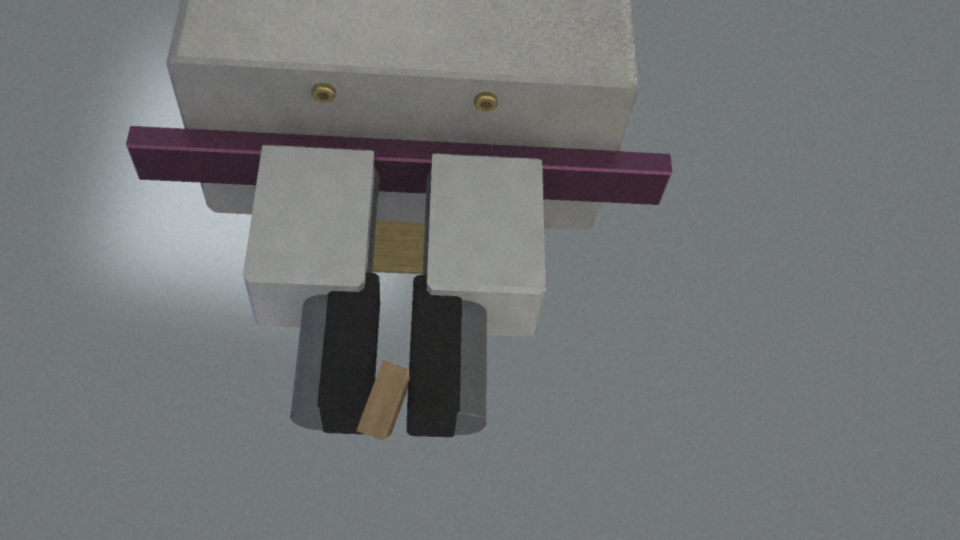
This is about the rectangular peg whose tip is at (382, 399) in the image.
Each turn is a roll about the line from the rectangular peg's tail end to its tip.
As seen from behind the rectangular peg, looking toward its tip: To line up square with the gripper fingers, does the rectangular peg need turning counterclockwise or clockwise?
Clockwise

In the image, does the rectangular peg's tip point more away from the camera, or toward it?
Toward
